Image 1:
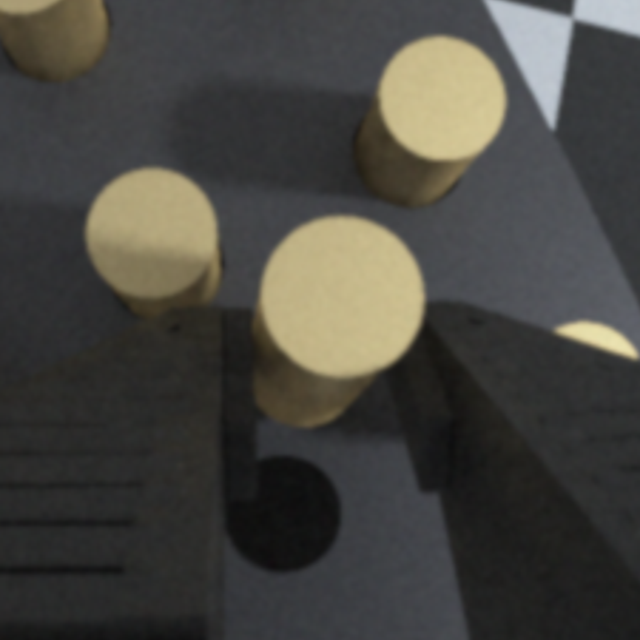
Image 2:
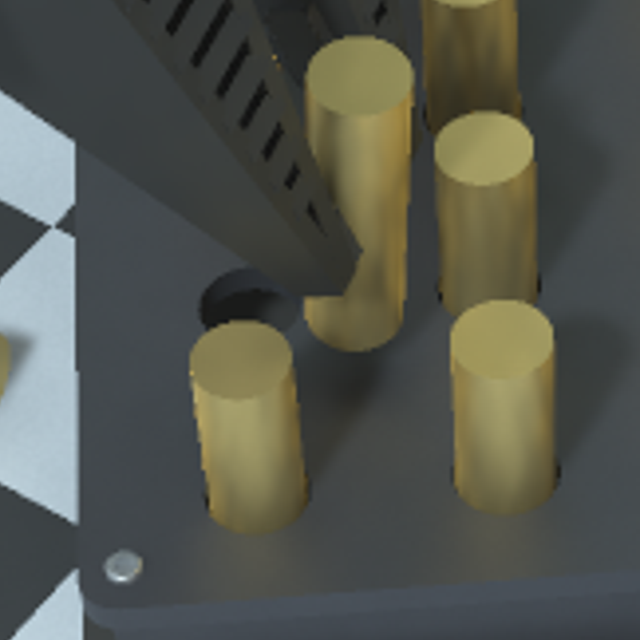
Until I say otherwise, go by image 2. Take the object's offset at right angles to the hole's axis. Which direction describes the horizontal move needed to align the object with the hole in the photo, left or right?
Left
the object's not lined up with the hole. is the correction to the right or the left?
to the left
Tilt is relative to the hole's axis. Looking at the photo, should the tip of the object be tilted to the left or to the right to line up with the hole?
To the right.
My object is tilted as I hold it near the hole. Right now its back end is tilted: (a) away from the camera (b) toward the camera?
b
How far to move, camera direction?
8.4 mm away from the camera.
